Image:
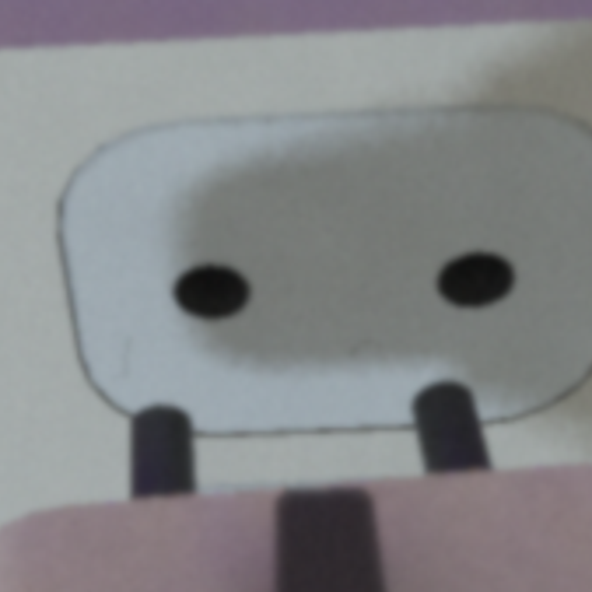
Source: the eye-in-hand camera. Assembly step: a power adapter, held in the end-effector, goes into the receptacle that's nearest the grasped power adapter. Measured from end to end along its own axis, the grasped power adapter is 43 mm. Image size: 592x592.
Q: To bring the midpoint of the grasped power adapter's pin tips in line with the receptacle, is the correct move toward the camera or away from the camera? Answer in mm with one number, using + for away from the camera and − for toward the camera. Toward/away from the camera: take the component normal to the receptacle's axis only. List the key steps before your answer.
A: Leading end at (301, 411), receptacle at (343, 286)
Gap along the axis ≈ 10.9 mm
Pushed straight in, it lands at (295, 297)
Its miss has a component of 7.9 px away from the camera
Scale that way ≈ 9.91 px/mm
Offset = 7.9 / 9.91 = 0.8 mm
=> -0.8
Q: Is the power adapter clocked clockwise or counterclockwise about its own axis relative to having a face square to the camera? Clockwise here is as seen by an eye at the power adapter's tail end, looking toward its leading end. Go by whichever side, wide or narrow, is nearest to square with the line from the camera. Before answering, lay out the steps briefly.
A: Across its leading end, its midline runs from (130, 425) to (472, 396)
Square to the camera, that would run from (131, 433) to (472, 388)
So it's rolled about 4° clockwise
=> clockwise
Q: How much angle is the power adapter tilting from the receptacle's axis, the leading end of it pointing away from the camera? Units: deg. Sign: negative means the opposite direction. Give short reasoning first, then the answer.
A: If it were straight, the power adapter would be seen about 48° from end-on
It's seen about 43° from end-on
Its tail end leans 48 - 43 = 5° toward the camera, so its leading end points away from the camera
=> 5
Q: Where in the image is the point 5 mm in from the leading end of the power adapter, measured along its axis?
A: (308, 463)
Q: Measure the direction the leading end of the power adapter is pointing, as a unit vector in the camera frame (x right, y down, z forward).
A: [-0.05, -0.59, 0.80]
